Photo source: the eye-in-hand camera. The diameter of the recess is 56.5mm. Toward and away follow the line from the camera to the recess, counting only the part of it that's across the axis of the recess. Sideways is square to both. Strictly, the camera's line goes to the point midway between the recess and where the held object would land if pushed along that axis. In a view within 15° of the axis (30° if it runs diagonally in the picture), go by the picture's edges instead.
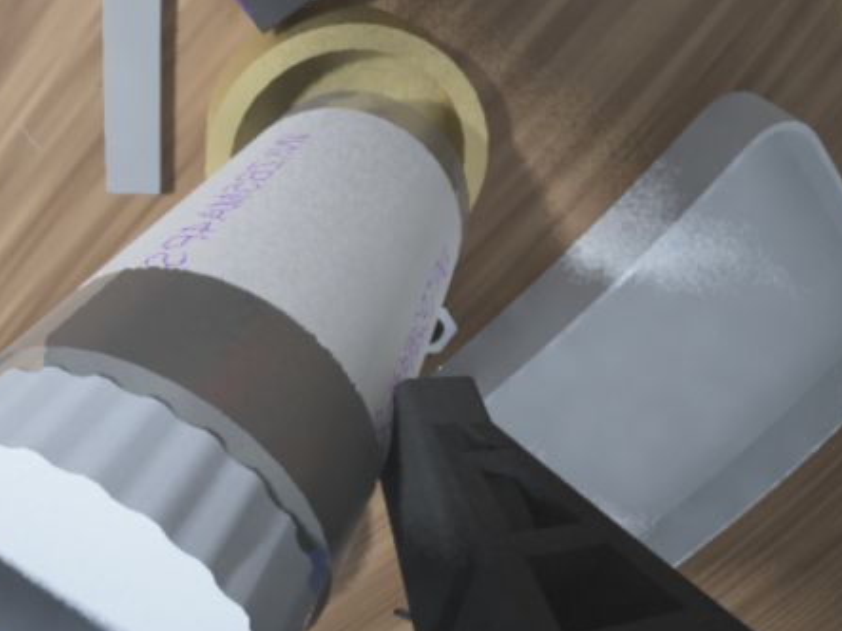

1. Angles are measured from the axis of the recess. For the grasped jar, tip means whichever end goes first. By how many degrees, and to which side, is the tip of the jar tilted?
21° to the right
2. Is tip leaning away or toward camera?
away
